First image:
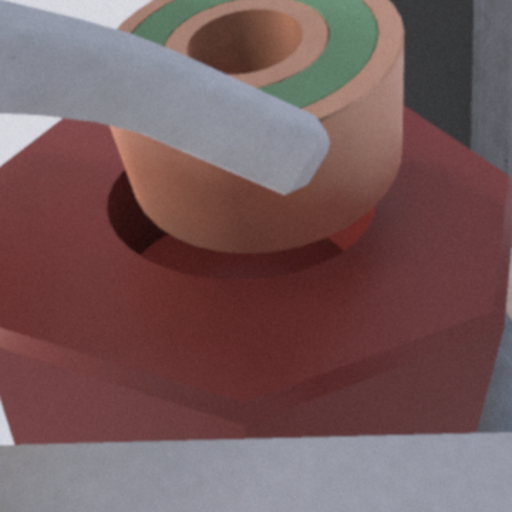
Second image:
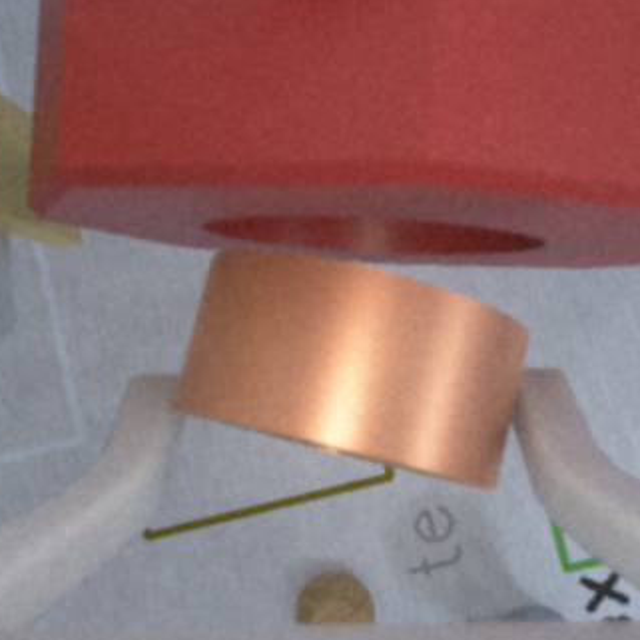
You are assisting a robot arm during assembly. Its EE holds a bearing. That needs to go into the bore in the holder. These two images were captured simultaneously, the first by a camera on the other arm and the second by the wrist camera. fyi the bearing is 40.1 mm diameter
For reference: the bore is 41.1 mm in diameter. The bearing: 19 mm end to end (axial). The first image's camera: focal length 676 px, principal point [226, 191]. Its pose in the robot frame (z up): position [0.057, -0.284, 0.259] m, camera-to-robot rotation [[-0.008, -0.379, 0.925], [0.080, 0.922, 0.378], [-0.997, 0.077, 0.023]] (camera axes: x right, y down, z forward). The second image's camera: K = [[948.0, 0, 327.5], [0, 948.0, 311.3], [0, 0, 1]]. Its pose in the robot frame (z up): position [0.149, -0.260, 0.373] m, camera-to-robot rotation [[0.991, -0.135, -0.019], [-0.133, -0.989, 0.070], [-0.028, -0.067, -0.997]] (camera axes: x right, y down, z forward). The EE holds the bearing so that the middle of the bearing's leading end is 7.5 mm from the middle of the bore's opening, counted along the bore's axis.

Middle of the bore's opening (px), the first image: [240, 192]
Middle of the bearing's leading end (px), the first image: [263, 149]
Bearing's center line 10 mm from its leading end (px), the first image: [253, 95]
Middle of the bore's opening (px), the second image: [371, 238]
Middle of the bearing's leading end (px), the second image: [368, 301]
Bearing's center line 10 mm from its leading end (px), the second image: [349, 379]
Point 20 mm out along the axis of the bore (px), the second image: [363, 403]
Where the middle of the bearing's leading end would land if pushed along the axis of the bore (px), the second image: [371, 241]
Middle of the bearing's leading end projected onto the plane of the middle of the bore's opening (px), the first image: [263, 191]
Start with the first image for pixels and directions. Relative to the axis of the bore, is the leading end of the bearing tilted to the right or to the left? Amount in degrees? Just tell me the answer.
7.5° right
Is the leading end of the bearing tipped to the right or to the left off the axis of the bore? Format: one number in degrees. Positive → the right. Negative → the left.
+7.5
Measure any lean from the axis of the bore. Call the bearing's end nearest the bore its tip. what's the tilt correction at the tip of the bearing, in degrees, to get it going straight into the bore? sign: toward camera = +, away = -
+11.3°
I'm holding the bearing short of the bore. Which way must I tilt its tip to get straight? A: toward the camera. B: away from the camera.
A
